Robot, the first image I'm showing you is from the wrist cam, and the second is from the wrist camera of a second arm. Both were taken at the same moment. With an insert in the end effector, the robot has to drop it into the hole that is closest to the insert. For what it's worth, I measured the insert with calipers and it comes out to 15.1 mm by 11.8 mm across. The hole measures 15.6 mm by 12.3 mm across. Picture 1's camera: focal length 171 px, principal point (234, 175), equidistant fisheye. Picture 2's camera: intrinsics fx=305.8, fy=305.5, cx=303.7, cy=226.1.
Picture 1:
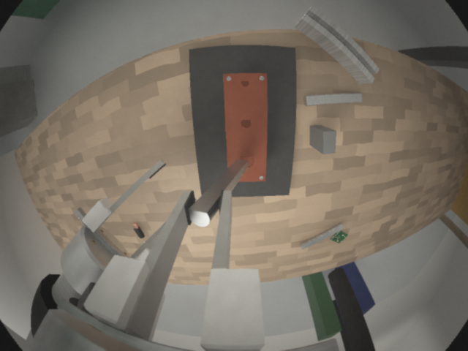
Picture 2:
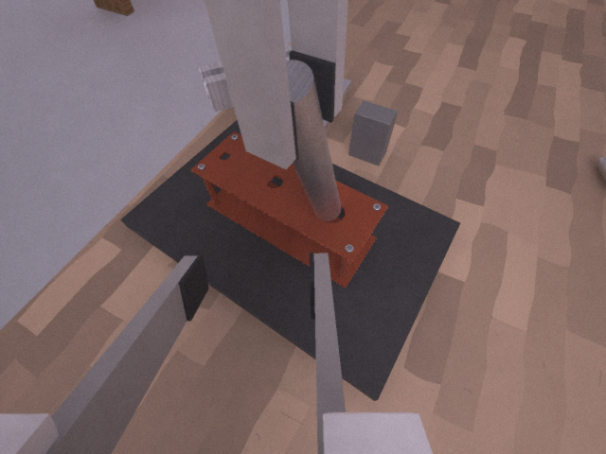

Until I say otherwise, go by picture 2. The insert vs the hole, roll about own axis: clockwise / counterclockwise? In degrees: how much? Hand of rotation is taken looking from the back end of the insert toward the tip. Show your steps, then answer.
Across its tip, its midline runs from (320, 219) to (334, 197)
Matched to the hole, that would run from (320, 219) to (334, 197)
So it's rolled about 0°
Answer: 0°
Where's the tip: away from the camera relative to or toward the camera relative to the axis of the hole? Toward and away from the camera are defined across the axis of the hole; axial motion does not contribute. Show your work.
Picture 2: tip at (327, 208), hole at (331, 211)
Picture 1: tip at (242, 163), hole at (246, 160)
Let g be the gap along the axis, d the offset away from picture 2's camera, and s the offset to the right in picture 2
s ≈ -2.5 mm
In picture 2 it looks 1.4 mm out along the axis: 0.58 g + 0.82 d + 0.01 s = 1.4
In picture 1 it looks -5.1 mm across the axis (right is positive): 0.95 d + 0.32 s = -5.1
Solving: g = 8.9 mm, d = -4.5 mm
Answer: toward
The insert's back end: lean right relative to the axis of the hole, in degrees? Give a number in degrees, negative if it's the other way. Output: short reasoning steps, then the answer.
Tip at (327, 208)
50 mm back along its center line: (313, 165)
If it were straight, that would be at (333, 139)
The difference has a component of 17.5 px left
At about 2.41 px/mm, that's 17.5 / 2.41 = 7.3 mm
Its back end leans asin(7.3 / 50) = 8° that way, so its tip points right
Answer: -8
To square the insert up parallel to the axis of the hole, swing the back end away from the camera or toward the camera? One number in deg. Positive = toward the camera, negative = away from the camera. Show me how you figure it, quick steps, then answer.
Tip at (327, 208)
50 mm back along its center line: (313, 165)
If it were straight, that would be at (333, 139)
The difference has a component of 22.7 px toward the camera
At about 1.73 px/mm, that's 22.7 / 1.73 = 13.1 mm
Its back end leans asin(13.1 / 50) = 15° that way, so its tip points away from the camera
Answer: -15
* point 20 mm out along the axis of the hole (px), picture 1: (247, 167)
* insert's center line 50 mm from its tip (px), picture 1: (225, 184)
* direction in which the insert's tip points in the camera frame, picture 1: [0.32, -0.39, 0.86]
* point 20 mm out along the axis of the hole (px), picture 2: (334, 190)
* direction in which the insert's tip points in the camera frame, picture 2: [0.19, 0.30, 0.93]
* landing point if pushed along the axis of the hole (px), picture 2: (326, 217)
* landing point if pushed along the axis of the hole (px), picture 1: (242, 160)
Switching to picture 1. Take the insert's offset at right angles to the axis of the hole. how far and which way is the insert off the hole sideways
5.1 mm left
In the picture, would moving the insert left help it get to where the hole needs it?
No
